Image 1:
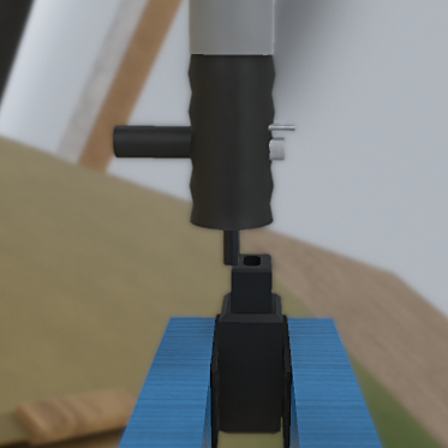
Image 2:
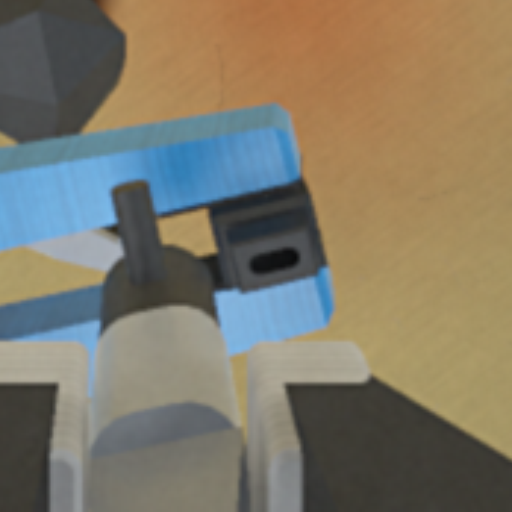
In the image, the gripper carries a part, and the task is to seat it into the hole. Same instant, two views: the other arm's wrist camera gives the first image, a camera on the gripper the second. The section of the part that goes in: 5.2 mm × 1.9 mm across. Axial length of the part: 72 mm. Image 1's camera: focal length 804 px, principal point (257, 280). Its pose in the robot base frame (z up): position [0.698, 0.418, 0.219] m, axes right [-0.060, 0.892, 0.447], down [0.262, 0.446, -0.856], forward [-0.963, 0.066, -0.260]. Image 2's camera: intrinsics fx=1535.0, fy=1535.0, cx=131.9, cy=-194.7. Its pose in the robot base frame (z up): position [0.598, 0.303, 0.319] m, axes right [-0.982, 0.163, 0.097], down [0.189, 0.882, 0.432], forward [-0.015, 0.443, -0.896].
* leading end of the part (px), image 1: (231, 261)
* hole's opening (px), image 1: (252, 260)
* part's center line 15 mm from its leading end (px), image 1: (231, 137)
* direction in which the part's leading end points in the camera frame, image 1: [-0.01, 0.96, 0.28]
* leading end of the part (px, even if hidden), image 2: (156, 277)
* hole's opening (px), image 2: (274, 261)
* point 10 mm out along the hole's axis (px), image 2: (283, 290)
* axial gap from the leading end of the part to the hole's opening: 3.3 mm
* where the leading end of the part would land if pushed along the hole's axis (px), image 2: (156, 268)
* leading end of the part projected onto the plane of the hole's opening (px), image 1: (231, 286)
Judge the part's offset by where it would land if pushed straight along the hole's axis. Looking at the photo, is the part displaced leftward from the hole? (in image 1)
Yes
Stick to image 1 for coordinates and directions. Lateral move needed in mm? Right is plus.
2.7 mm
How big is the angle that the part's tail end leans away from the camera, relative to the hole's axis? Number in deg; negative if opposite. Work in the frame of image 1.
0.0
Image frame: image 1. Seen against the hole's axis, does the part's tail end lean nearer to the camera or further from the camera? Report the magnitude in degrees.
0.0°
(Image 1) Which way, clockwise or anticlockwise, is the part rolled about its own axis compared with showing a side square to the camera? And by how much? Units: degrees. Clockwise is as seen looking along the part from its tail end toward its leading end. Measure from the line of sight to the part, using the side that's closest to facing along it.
clockwise, 3.8°
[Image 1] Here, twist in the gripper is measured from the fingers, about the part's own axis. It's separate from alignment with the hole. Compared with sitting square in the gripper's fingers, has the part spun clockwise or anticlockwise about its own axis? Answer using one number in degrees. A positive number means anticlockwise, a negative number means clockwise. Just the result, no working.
+12.3
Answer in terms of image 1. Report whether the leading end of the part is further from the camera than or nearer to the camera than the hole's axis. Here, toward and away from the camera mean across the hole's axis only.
nearer
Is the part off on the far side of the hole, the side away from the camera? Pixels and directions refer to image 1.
No
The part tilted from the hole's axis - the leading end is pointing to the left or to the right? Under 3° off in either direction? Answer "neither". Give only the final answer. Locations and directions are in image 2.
neither
